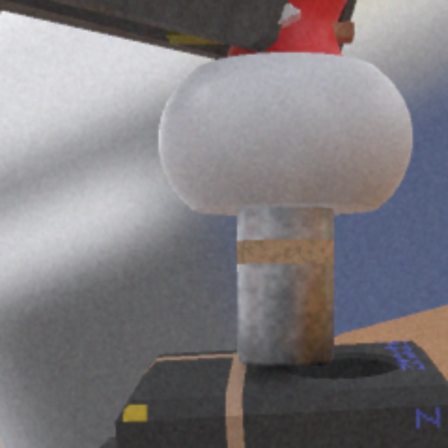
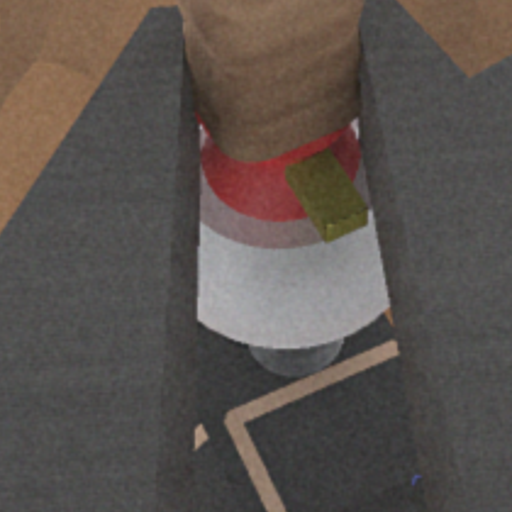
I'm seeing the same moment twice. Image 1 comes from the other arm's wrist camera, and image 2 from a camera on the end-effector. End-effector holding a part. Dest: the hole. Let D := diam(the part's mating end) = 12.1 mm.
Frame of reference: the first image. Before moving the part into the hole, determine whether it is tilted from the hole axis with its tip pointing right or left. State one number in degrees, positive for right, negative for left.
-2
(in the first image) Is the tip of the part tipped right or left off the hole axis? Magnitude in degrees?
2 deg left
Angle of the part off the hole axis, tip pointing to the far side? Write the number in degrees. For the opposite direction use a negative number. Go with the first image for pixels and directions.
-7
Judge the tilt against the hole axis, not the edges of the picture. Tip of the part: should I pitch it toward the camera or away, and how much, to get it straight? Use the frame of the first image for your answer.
Away, 7°
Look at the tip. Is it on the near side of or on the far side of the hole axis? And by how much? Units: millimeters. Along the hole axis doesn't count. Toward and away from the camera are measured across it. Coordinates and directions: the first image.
1.9 mm to the near side
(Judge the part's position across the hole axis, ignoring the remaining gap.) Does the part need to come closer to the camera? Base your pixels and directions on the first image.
No.
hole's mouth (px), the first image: [342, 365]
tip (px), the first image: [286, 362]
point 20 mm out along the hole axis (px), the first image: [336, 207]
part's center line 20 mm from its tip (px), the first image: [285, 202]
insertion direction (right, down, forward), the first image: [0.06, 0.98, 0.19]
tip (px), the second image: [294, 331]
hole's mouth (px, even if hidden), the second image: [255, 293]
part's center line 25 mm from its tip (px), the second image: [285, 213]
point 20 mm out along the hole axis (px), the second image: [267, 198]
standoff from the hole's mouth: 1.1 mm
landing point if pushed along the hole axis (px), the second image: [293, 336]
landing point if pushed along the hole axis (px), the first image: [286, 371]
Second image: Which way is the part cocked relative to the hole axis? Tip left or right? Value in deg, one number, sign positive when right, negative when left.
7
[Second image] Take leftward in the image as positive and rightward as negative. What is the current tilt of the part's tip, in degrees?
-7°
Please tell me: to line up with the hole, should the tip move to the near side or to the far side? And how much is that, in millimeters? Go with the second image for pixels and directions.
5.0 mm to the far side
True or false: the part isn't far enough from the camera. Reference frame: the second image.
True
